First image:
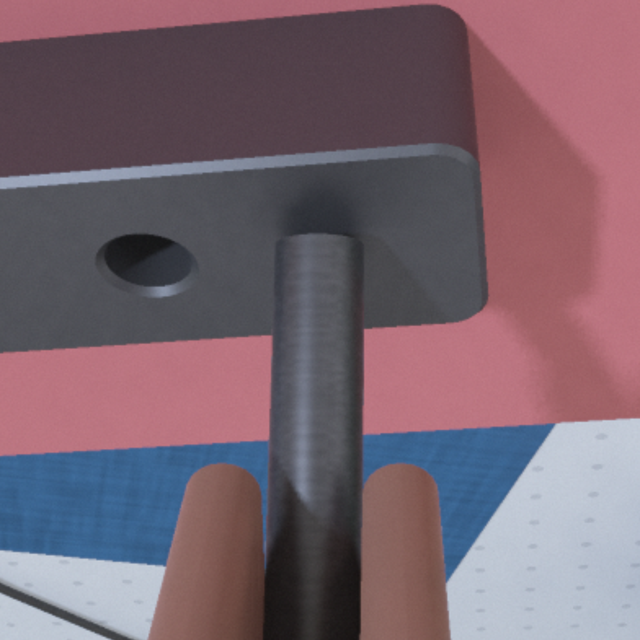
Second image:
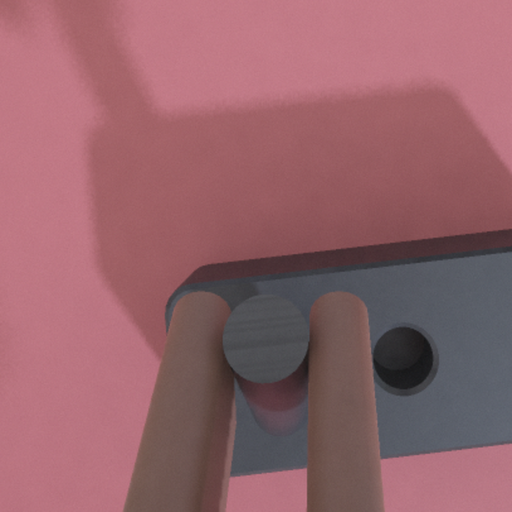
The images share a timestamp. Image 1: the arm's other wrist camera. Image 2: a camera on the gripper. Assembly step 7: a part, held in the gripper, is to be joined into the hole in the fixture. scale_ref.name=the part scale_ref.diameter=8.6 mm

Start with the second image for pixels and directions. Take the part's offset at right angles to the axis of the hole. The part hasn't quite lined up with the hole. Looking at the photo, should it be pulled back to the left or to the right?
It should be pulled back to the right.

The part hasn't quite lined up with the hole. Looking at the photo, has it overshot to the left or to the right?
It has overshot to the left.

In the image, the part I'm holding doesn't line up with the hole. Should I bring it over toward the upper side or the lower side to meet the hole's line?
upper

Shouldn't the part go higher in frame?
Yes

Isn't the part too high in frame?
No

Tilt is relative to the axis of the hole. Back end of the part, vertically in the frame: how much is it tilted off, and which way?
25°, up

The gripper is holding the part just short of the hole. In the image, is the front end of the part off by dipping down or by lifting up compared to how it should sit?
down
